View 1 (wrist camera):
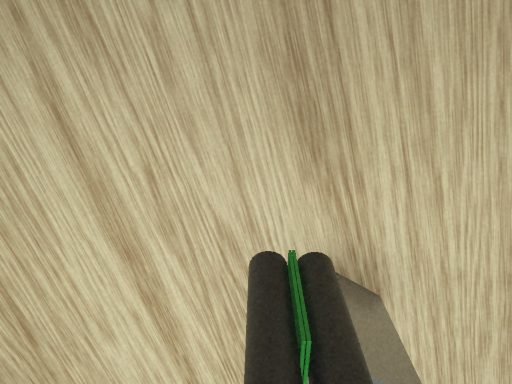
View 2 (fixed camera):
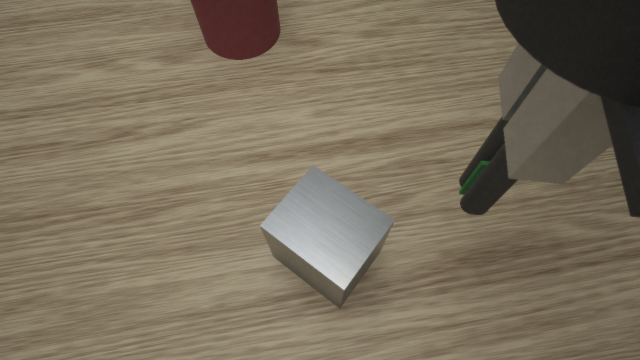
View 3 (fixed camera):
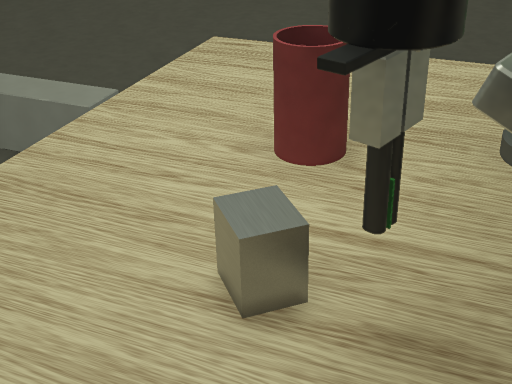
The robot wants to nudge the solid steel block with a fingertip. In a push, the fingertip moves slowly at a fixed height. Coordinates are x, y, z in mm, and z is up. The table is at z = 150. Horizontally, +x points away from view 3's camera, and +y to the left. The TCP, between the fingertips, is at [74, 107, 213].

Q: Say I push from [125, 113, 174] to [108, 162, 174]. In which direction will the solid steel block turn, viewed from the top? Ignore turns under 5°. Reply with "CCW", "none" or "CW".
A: none
